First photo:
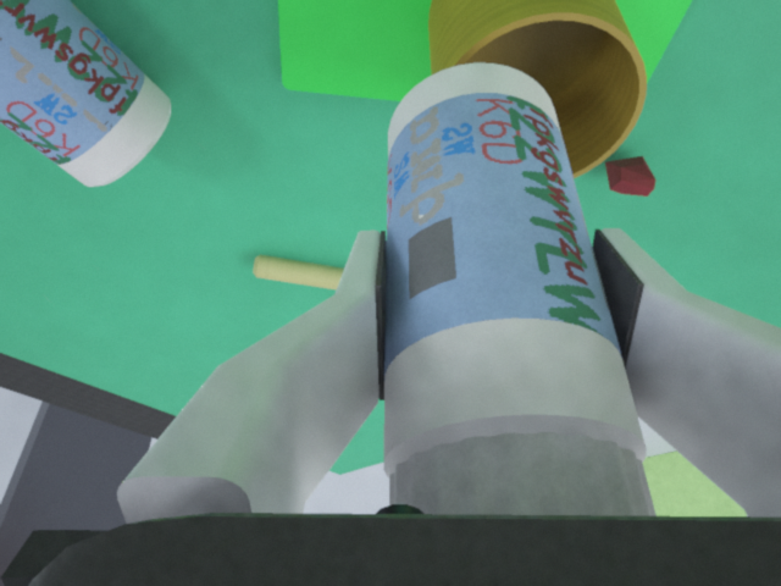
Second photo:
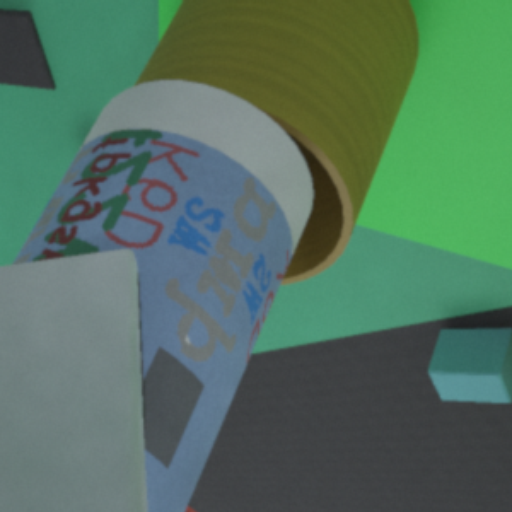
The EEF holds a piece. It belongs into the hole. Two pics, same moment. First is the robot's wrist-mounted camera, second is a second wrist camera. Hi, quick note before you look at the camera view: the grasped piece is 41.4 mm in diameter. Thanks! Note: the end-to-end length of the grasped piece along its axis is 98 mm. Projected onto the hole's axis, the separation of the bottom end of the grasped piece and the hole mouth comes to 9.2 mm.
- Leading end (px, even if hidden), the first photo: [470, 134]
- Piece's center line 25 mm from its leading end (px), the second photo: [149, 276]
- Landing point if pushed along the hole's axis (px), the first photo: [467, 111]
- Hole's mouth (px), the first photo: [537, 114]
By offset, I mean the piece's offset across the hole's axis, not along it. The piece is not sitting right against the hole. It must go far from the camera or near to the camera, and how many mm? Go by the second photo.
Far from the camera, by 17.5 mm.
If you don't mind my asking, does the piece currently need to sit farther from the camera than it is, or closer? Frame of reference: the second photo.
farther
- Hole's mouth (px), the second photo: [220, 201]
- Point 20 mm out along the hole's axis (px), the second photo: [183, 276]
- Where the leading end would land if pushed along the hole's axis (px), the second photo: [220, 133]
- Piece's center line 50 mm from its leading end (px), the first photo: [489, 295]
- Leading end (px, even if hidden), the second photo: [202, 169]
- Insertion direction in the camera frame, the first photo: [0.01, -0.81, 0.59]
